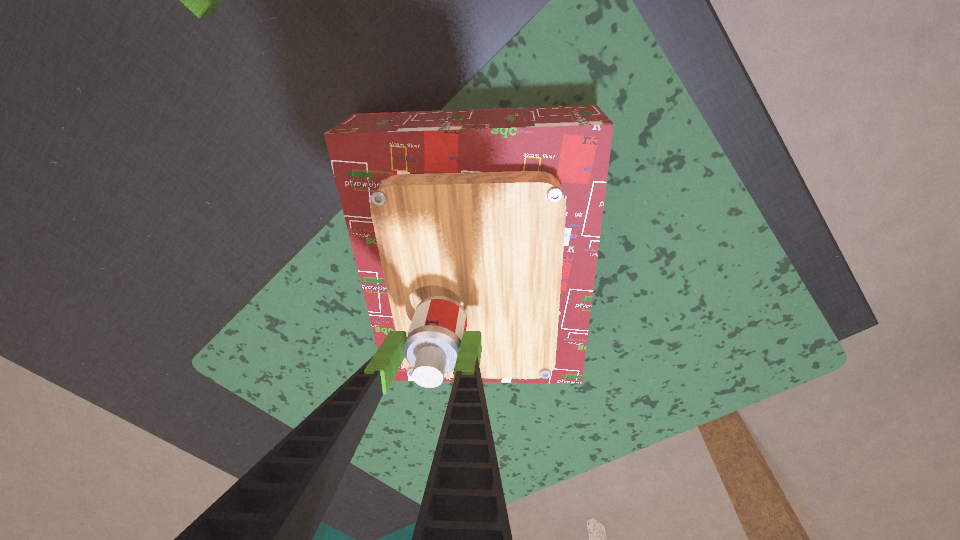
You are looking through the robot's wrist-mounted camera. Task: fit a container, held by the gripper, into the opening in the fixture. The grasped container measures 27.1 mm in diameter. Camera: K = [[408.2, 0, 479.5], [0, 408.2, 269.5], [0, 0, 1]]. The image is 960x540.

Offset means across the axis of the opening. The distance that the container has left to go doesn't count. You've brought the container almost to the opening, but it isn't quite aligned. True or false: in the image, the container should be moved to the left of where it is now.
True
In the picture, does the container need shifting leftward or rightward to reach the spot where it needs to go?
It needs shifting leftward.
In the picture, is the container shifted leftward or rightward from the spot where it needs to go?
It's shifted rightward.
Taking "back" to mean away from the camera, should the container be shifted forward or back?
back
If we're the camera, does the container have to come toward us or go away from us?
away from us
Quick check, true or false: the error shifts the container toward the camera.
True
